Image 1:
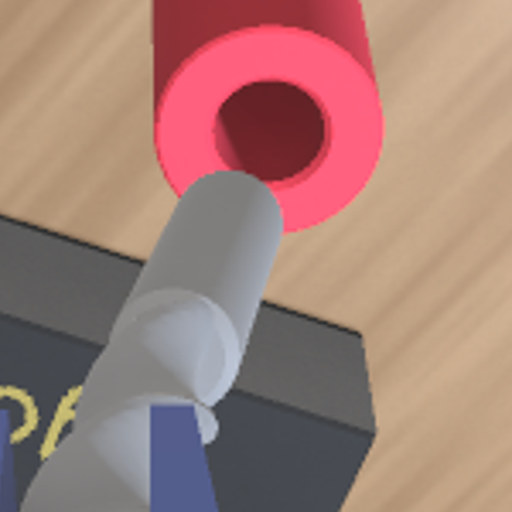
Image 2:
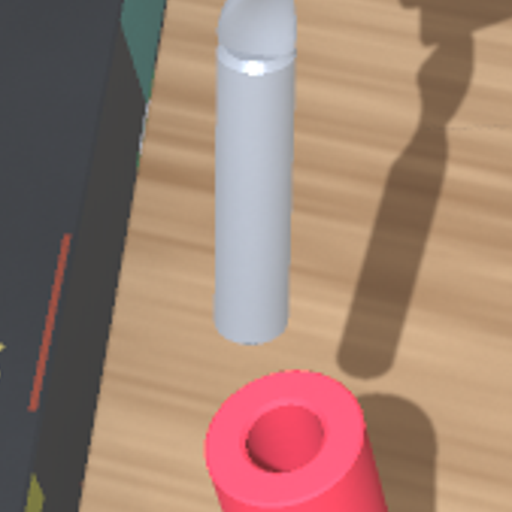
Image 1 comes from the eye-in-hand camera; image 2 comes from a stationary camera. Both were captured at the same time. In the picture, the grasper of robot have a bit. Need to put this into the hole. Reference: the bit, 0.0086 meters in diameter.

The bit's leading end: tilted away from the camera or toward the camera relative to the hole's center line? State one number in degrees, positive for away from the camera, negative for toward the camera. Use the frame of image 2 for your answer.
-8

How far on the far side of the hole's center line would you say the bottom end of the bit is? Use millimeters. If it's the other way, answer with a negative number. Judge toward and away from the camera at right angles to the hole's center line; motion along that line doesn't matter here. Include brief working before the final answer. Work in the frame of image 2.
Image 2: leading end at (251, 325), hole at (283, 435)
Image 1: leading end at (229, 221), hole at (268, 134)
Let g be the gap along the axis, d the offset away from image 2's camera, and s the offset to the right in image 2
s ≈ 0.1 mm
In image 2 it looks 13.1 mm out along the axis: 0.6 g + 0.8 d = 13.1
In image 1 it looks -3.8 mm across the axis (right is positive): -0.99 d + 0.14 s = -3.8
Solving: g = 16.7 mm, d = 3.9 mm
Answer: 3.9

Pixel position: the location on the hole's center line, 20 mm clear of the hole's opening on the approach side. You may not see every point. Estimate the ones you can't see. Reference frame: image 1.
(279, 241)

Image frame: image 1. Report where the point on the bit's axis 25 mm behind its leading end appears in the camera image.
(196, 299)

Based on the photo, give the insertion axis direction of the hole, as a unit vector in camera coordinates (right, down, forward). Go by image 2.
[0.09, 0.75, 0.65]

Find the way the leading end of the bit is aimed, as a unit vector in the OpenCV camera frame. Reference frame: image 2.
[-0.09, 0.87, 0.49]

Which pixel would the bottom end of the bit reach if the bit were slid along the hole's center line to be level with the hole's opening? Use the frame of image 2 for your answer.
(277, 410)

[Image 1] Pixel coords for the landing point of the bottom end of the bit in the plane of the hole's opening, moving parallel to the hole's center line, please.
(223, 132)
